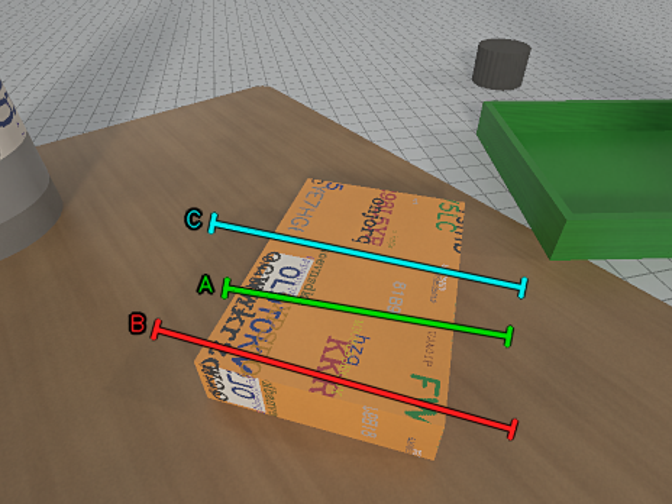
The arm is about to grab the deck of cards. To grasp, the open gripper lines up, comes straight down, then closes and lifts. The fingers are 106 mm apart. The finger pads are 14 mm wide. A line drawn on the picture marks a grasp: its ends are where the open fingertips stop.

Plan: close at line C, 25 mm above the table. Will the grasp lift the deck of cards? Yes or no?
No
